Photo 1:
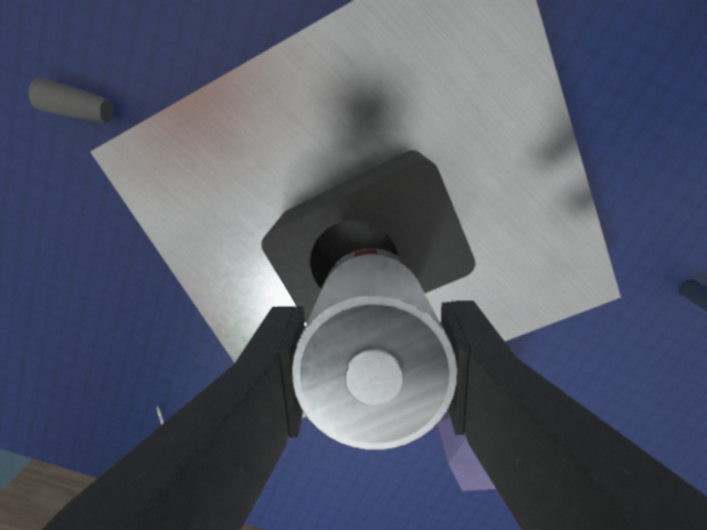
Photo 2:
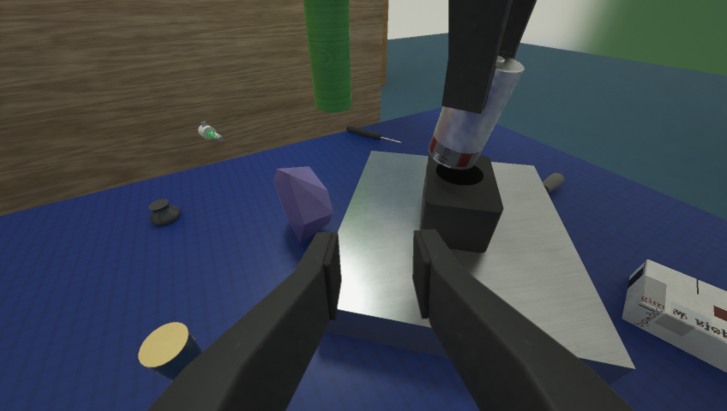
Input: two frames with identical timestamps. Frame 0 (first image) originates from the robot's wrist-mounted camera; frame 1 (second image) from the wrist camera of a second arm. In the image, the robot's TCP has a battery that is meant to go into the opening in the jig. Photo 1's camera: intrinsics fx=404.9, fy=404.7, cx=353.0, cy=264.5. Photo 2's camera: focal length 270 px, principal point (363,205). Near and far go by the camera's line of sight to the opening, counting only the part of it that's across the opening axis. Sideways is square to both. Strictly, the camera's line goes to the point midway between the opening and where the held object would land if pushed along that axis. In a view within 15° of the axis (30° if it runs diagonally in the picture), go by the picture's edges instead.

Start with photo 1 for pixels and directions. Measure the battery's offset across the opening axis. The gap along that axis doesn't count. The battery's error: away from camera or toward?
Away from the camera.
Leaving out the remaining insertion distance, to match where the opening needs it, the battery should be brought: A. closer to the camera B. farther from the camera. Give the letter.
A
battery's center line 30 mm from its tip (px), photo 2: (469,114)
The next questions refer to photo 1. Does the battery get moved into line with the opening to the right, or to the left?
left
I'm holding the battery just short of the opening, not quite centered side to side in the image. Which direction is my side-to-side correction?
Leftward.
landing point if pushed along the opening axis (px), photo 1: (370,278)
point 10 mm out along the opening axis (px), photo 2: (462,160)
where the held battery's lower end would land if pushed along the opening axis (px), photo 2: (447,173)
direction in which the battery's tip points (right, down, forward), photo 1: [0.03, -0.19, 0.98]
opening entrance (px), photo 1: (354,263)
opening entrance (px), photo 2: (459,172)
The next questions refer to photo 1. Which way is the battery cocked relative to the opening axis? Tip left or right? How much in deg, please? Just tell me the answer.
right, 1 degree
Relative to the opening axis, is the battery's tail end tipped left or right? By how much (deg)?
left, 1 degree
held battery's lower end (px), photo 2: (451,154)
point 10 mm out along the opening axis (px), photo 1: (353,273)
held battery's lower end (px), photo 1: (371,295)
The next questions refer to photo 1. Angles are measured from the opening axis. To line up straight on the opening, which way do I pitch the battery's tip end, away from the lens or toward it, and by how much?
Toward the lens, 10°
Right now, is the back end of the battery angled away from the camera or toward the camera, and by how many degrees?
Toward the camera, 10 degrees
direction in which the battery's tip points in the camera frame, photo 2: [-0.12, 0.70, 0.71]
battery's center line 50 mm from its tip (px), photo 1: (373,353)
